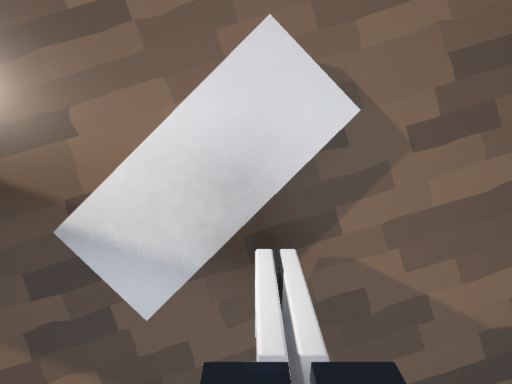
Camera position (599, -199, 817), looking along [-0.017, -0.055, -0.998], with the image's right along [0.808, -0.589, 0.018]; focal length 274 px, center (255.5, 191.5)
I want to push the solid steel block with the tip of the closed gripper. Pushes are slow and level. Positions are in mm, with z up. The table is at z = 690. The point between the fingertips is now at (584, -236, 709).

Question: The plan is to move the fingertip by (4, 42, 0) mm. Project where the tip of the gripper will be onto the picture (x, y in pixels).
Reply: (220, 183)

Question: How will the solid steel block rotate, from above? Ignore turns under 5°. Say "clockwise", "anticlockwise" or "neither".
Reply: neither

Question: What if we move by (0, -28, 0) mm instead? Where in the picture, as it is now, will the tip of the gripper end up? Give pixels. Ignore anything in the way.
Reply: (315, 327)
